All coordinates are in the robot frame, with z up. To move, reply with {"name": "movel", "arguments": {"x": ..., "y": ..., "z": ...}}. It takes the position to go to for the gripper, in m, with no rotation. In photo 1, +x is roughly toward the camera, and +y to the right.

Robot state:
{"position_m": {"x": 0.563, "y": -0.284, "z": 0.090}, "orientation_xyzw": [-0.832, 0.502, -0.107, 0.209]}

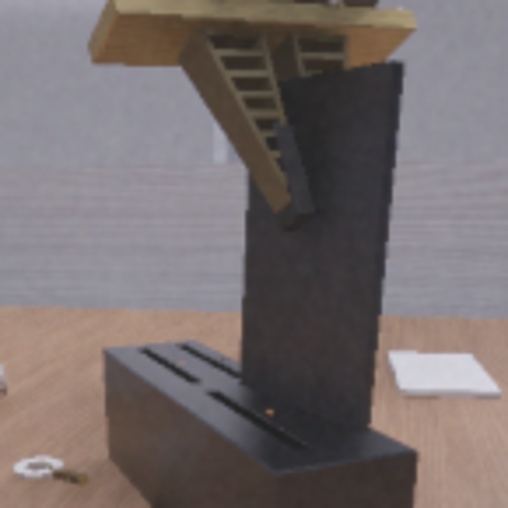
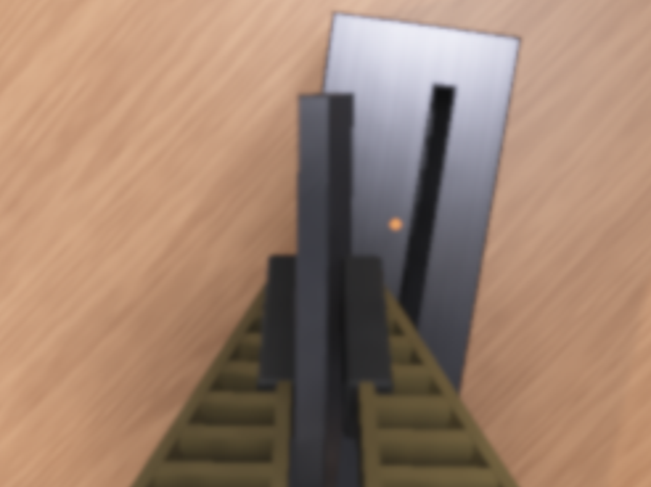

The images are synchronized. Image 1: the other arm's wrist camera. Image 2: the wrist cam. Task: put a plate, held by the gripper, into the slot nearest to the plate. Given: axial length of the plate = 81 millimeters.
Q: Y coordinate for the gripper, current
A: -0.284
